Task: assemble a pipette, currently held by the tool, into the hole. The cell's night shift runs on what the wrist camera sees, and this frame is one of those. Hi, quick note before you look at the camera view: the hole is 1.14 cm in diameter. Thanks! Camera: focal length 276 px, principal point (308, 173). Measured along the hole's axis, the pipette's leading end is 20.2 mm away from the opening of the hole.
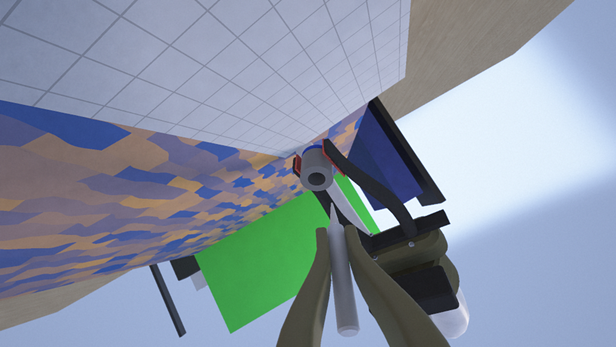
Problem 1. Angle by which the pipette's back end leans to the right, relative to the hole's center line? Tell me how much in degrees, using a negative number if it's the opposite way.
+3.6
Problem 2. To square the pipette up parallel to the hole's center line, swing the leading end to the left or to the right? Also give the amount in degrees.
Right, 3.6 degrees
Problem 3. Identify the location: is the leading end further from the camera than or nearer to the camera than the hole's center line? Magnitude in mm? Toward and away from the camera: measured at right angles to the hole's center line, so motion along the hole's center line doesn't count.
Further, 0.9 mm
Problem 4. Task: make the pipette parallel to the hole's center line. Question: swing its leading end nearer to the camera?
Yes
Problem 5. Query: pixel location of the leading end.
(331, 203)
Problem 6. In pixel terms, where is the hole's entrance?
(316, 179)
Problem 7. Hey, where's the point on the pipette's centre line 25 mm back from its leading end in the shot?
(336, 237)
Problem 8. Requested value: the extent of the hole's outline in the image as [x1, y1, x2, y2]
[307, 172, 325, 185]
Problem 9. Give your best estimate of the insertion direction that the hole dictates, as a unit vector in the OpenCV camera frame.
[0.03, -0.65, 0.76]
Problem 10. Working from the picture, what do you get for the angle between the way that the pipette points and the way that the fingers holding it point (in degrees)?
18.7 degrees
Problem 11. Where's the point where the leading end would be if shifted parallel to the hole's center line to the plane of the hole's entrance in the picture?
(330, 180)
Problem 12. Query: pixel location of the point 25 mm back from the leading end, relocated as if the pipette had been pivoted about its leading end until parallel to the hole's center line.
(333, 238)
